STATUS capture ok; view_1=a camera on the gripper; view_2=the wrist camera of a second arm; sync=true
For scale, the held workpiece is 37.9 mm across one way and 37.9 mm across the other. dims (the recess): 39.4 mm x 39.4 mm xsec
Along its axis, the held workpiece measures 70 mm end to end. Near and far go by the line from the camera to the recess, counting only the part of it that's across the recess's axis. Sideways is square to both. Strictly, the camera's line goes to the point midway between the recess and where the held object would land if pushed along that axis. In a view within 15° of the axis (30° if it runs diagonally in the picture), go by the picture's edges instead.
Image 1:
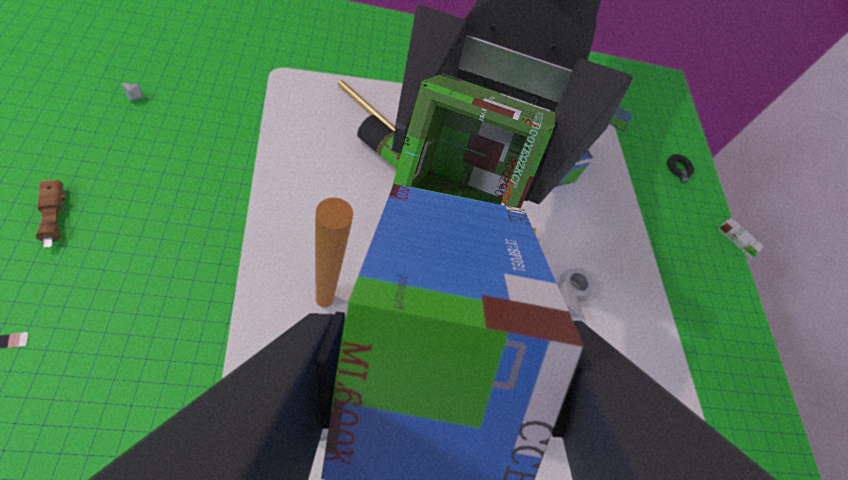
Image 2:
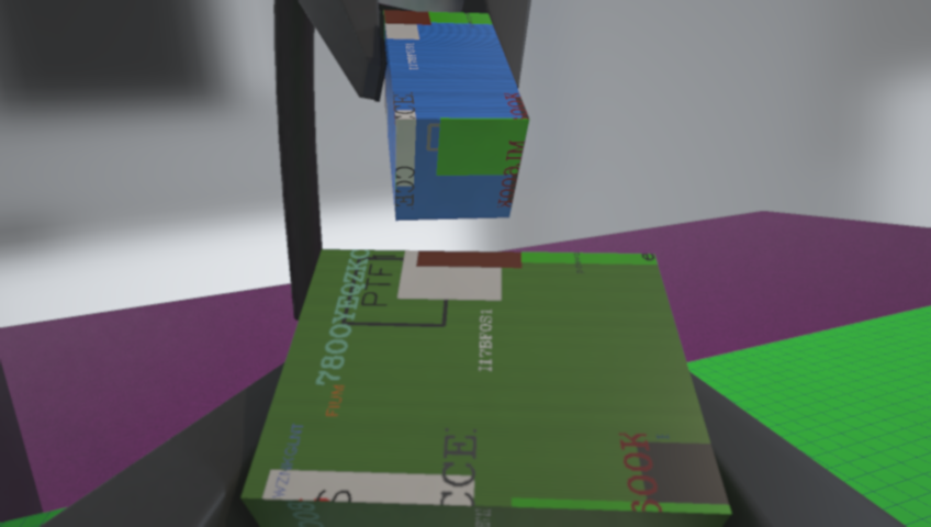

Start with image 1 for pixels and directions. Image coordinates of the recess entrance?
(464, 167)
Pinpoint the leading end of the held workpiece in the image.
(445, 256)
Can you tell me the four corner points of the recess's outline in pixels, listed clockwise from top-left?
(434, 105), (527, 138), (493, 225), (407, 193)
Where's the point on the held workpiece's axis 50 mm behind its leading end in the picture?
(443, 352)
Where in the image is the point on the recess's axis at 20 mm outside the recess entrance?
(456, 179)
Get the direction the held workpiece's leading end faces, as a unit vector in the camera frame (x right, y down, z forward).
[0.05, -0.37, 0.93]
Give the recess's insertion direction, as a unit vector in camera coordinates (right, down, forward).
[0.24, -0.36, 0.90]
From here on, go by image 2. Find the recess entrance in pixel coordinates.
(485, 341)
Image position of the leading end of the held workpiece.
(458, 173)
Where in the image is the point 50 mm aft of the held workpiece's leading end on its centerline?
(439, 87)
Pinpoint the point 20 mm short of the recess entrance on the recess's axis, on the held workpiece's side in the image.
(486, 272)
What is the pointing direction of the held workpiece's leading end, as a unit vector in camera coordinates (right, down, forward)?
[0.14, 0.73, -0.67]
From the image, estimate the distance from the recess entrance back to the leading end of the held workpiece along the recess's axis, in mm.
70.0 mm
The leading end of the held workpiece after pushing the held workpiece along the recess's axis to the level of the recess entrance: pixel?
(443, 363)
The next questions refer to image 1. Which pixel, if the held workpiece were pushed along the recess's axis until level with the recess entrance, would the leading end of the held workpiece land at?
(478, 191)
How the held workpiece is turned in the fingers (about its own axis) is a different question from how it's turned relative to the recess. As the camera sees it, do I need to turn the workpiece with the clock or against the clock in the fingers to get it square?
against
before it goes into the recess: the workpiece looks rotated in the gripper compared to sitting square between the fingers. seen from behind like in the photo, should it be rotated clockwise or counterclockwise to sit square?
counterclockwise
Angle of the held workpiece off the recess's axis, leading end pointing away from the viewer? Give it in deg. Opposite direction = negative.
5.4
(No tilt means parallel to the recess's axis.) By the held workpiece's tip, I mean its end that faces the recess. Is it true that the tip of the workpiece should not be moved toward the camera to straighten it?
No
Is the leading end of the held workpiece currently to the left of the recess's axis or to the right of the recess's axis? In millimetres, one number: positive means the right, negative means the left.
10.3
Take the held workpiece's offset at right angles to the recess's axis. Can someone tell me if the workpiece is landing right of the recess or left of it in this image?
It's landing right of it.
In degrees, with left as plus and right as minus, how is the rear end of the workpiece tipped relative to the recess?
-9.6°
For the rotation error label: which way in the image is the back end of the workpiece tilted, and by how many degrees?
Right, 9.6°
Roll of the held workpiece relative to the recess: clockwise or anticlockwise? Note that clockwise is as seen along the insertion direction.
anticlockwise
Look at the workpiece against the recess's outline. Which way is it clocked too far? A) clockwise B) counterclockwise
B
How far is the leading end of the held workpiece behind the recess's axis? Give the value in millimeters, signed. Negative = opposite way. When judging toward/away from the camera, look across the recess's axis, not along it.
6.0
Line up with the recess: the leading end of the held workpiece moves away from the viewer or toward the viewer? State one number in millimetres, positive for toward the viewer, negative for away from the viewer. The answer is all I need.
6.0
